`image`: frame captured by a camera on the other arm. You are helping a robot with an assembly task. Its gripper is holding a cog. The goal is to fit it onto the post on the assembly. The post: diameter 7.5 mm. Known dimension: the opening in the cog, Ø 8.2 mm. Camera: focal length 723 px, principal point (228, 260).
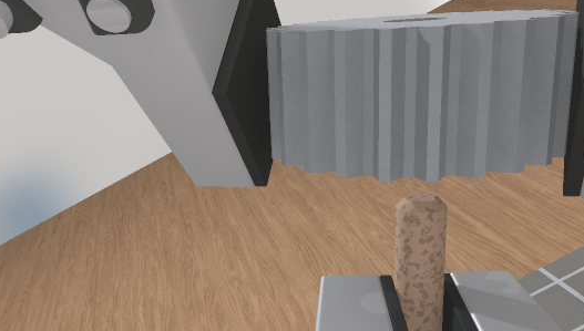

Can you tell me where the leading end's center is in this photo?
(412, 146)
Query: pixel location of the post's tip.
(421, 197)
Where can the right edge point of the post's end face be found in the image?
(438, 197)
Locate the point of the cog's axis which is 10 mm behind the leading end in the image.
(414, 71)
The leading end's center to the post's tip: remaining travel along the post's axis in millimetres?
9.1 mm
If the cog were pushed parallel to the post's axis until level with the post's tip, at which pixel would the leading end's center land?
(410, 211)
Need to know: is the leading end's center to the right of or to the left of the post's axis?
Left
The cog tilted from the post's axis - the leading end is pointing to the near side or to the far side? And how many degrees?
0°
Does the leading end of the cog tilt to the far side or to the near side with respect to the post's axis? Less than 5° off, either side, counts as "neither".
neither
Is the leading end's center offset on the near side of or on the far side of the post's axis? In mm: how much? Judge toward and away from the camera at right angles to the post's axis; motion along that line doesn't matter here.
7.3 mm to the near side
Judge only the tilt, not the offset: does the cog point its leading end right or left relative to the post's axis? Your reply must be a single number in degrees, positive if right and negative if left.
0
